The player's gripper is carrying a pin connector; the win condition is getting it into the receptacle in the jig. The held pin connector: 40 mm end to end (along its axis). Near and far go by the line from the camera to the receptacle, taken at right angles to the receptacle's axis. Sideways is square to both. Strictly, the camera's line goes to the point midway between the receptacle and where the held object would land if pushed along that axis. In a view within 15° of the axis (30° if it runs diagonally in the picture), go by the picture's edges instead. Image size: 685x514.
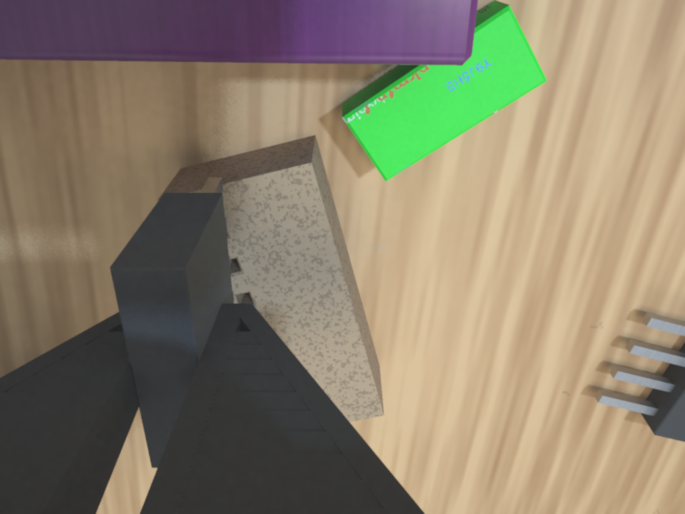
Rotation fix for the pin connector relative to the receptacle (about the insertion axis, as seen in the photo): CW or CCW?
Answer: CCW
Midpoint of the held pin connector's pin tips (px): (222, 242)

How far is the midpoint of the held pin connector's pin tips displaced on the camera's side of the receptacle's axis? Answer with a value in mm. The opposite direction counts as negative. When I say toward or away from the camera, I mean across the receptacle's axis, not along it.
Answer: 8
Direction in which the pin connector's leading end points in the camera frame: [0.00, -0.46, 0.89]
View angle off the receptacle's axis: 32°

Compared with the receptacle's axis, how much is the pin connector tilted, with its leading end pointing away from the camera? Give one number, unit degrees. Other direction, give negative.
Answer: 0
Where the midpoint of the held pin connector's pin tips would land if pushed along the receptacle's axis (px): (222, 242)
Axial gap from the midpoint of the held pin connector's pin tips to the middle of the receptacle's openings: 0 mm
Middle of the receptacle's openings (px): (237, 284)
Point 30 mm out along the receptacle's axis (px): (207, 382)

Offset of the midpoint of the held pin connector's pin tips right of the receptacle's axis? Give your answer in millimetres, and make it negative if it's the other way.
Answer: -6

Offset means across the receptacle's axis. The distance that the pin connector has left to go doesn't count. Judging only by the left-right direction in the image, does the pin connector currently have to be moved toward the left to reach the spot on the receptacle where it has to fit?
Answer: No
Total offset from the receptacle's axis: 10 mm
